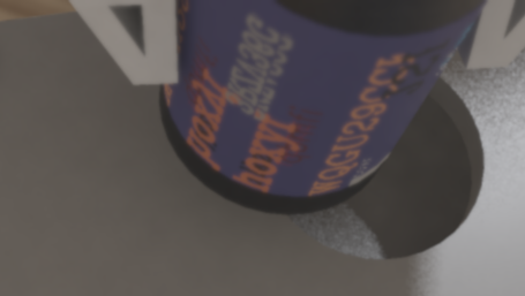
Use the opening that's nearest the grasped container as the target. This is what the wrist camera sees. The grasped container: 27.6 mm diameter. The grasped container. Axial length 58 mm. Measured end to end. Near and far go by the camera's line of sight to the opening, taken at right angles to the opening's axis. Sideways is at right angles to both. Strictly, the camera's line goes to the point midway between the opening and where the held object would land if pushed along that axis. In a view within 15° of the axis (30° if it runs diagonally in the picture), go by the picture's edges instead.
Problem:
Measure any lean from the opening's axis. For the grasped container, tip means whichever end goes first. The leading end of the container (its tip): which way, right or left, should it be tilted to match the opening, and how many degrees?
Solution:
Right, 2.1°
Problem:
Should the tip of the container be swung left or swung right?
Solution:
It should be swung right.
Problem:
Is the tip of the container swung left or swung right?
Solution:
It's swung left.
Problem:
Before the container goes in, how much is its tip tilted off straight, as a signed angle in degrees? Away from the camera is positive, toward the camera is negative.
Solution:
-4.0°
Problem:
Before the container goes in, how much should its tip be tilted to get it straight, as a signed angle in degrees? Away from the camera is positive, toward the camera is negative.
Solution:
+4.0°
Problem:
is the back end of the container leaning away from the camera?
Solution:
yes
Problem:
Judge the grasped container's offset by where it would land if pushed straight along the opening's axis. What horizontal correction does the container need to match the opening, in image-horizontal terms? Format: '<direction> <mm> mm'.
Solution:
right 13 mm
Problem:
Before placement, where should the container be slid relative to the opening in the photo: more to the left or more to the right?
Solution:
It should be slid more to the right.
